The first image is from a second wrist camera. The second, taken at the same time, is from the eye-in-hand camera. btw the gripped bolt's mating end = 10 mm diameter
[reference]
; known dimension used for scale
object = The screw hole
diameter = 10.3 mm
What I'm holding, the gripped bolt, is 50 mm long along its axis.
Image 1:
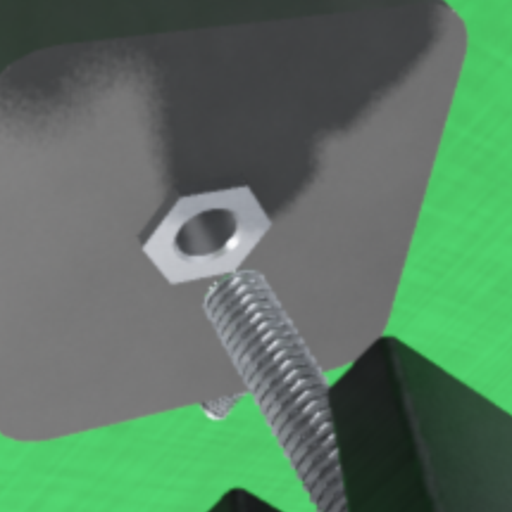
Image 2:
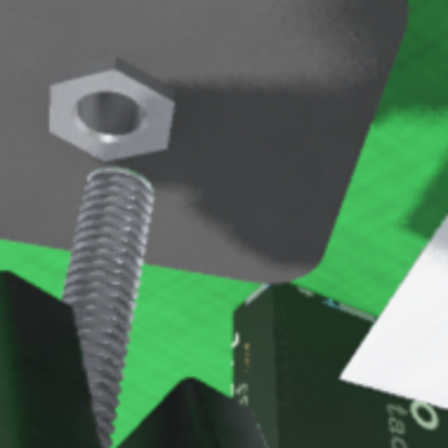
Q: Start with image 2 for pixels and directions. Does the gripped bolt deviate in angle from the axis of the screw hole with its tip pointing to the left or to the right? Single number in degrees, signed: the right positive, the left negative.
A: 4

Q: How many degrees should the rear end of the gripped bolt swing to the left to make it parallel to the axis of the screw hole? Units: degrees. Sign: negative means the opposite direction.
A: -4

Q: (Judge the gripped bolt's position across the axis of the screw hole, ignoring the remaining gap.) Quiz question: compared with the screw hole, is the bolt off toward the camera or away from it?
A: Toward it

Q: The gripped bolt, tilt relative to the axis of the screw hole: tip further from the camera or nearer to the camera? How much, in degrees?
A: nearer, 7 degrees

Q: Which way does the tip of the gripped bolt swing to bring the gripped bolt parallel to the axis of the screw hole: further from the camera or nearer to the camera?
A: further
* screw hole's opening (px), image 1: (208, 236)
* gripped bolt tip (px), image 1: (232, 290)
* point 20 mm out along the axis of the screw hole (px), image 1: (255, 334)
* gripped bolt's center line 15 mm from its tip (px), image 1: (282, 376)
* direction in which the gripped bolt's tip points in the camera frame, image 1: [-0.43, -0.58, 0.69]
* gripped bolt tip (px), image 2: (120, 184)
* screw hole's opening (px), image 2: (109, 117)
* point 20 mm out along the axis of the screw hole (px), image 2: (96, 224)
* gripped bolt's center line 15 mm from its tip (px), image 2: (102, 280)
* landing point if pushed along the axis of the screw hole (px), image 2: (127, 113)
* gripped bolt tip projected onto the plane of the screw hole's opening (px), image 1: (201, 225)

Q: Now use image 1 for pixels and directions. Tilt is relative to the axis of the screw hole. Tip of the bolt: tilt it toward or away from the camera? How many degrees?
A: Away, 7°

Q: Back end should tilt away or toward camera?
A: toward
